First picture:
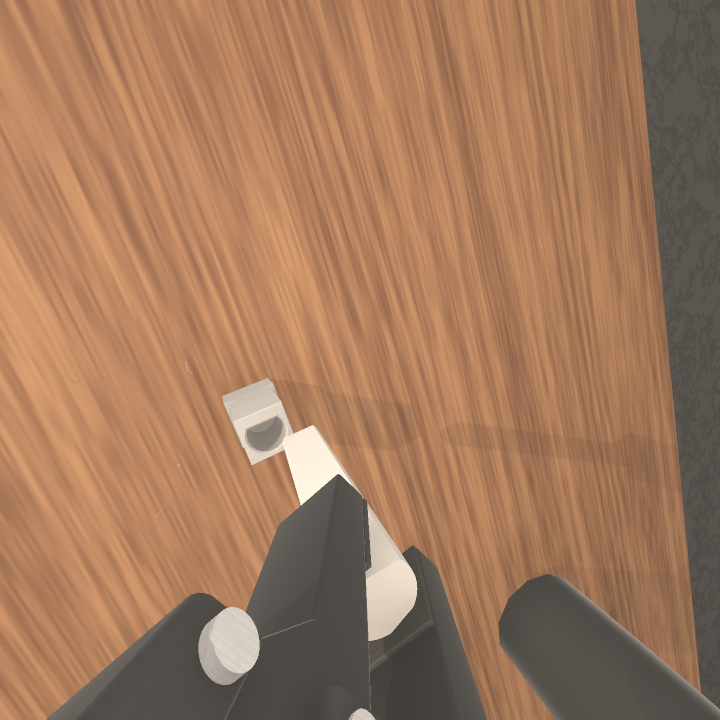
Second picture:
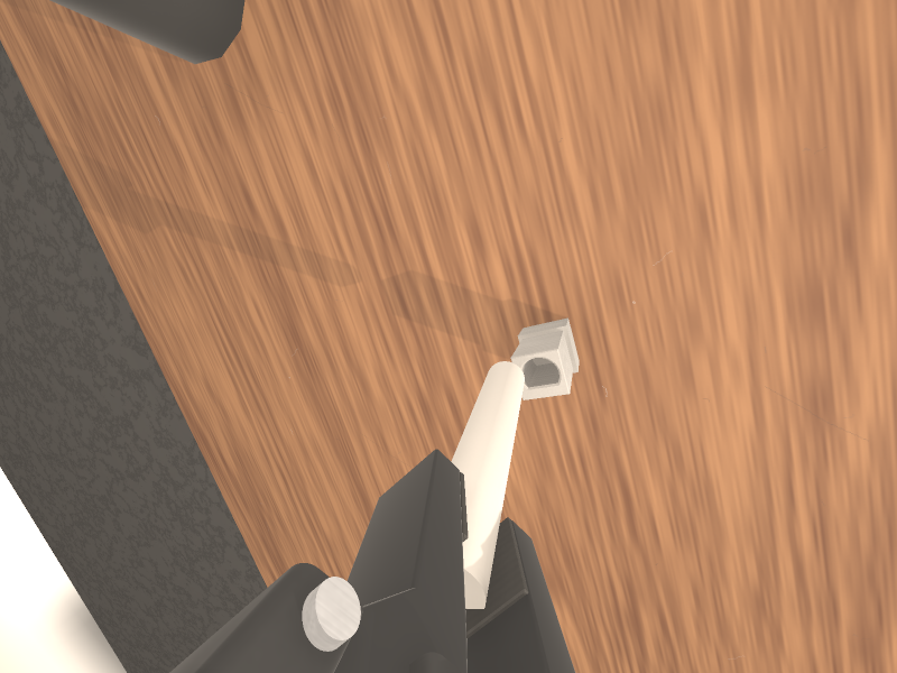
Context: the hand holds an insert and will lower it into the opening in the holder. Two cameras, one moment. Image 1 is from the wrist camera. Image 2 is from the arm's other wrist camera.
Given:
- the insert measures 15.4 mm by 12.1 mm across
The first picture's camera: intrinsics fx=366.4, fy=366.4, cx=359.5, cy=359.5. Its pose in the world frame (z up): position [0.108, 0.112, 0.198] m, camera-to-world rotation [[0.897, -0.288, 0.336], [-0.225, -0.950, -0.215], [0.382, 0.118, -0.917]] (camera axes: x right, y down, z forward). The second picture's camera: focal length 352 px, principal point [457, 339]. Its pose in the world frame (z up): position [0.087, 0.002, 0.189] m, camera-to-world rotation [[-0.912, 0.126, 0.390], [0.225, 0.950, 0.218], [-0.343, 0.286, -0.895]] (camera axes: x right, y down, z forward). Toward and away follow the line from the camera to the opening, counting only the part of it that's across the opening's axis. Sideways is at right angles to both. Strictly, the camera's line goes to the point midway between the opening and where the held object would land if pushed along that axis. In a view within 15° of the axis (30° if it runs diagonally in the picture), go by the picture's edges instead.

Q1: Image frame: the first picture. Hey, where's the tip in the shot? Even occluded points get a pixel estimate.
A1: [302, 441]
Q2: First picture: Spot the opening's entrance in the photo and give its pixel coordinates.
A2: [266, 433]
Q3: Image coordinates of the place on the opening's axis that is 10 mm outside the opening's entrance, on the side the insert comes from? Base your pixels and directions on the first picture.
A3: [270, 441]
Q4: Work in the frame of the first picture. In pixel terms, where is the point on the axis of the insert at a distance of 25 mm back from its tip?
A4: [312, 463]
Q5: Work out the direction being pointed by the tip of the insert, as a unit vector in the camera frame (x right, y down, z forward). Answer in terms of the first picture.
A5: [-0.29, -0.09, 0.95]
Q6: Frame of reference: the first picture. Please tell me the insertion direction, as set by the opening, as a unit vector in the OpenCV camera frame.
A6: [-0.38, -0.12, 0.92]
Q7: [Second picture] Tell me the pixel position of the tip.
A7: [505, 378]
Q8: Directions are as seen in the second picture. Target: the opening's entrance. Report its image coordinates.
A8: [539, 376]
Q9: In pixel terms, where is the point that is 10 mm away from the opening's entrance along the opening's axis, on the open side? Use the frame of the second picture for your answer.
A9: [536, 385]
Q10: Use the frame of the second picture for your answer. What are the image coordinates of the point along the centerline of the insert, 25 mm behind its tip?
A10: [496, 409]
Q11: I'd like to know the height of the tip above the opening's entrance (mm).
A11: 10.8
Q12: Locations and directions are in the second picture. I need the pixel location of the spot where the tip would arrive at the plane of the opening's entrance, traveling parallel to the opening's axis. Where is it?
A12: [511, 369]
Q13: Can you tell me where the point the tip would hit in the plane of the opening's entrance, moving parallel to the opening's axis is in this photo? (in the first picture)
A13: [296, 433]
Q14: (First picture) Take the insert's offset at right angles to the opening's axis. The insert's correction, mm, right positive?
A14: -10.4 mm
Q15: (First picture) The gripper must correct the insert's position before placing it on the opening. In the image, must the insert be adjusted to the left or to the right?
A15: To the left
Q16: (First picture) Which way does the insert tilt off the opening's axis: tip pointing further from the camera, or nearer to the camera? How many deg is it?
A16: 4 degrees further
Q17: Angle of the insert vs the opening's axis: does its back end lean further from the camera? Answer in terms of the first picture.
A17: No
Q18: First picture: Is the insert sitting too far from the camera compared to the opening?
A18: Yes
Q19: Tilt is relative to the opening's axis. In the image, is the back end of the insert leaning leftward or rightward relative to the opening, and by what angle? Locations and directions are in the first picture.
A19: Leftward, 4°
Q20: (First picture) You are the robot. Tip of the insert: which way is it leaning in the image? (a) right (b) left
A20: a
